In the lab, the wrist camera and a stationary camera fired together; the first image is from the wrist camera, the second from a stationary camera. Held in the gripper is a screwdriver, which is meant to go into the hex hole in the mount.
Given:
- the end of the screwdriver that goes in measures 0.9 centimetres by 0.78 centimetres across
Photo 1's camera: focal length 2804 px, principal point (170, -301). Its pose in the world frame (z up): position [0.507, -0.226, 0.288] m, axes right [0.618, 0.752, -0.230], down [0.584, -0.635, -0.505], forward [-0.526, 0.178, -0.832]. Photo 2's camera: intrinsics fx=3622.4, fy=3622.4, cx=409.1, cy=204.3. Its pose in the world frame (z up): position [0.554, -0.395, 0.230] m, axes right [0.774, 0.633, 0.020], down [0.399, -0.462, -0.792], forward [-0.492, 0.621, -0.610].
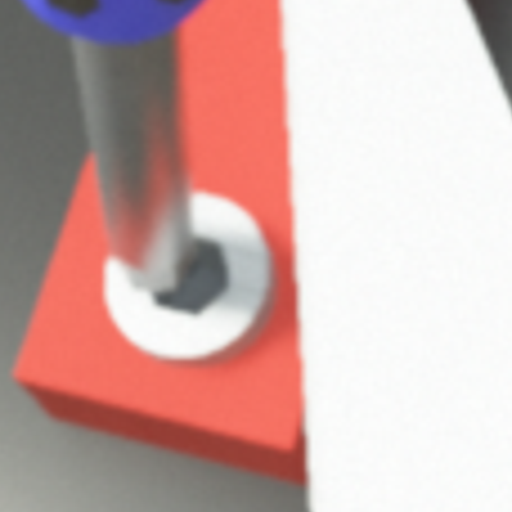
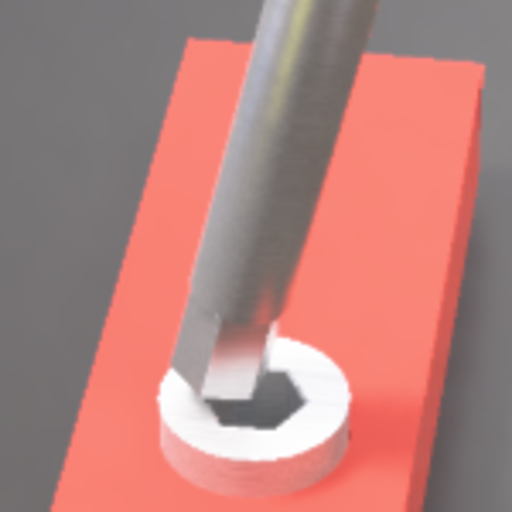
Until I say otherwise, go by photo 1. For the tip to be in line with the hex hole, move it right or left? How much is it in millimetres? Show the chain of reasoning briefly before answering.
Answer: Tip at (153, 254), hex hole at (187, 274)
Gap along the axis ≈ 2.0 mm
Pushed straight in, it lands at (157, 260)
Its miss has a component of 29.4 px left
Scale that way ≈ 9.54 px/mm
Offset = 29.4 / 9.54 = 3.1 mm
=> Right, 3.1 mm
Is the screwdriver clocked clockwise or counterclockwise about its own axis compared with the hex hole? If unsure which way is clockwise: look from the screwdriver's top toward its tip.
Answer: Counterclockwise
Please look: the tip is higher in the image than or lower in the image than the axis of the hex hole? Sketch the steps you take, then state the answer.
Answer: Tip at (153, 254), hex hole at (187, 274)
Gap along the axis ≈ 2.0 mm
Pushed straight in, it lands at (157, 260)
Its miss has a component of 15.5 px up in the image
Scale that way ≈ 9.37 px/mm
Offset = 15.5 / 9.37 = 1.7 mm
=> Higher
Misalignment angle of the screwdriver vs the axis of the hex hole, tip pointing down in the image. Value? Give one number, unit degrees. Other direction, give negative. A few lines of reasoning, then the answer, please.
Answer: Tip at (153, 254)
50 mm back along its center line: (135, 97)
If it were straight, that would be at (18, 59)
The difference has a component of 43.2 px down in the image
At about 10.67 px/mm, that's 43.2 / 10.67 = 4.0 mm
Its top leans asin(4.0 / 50) = 5° that way, so its tip points up in the image
=> -5
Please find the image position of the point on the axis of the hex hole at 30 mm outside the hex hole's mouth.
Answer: (114, 166)
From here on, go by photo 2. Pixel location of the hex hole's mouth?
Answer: (254, 396)
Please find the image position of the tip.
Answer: (217, 371)
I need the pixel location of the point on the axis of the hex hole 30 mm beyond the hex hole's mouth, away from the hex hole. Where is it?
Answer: (252, 125)
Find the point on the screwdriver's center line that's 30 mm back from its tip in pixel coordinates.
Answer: (289, 115)
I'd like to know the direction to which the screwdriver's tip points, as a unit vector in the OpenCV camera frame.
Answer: [-0.24, 0.75, 0.62]
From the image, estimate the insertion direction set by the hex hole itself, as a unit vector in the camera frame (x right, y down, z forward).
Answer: [-0.02, 0.79, 0.61]
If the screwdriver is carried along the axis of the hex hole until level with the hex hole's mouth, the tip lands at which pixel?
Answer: (217, 388)
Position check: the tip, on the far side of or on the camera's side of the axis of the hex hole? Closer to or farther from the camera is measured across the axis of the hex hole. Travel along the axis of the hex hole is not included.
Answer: Far side
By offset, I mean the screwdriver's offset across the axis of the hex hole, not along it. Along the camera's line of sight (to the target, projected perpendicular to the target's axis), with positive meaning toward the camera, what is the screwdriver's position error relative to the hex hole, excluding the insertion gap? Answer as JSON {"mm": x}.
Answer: {"mm": -1.2}
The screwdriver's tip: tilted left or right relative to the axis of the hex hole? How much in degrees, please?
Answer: Left, 12°
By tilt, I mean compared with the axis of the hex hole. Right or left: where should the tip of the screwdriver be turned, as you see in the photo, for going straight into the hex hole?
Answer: right
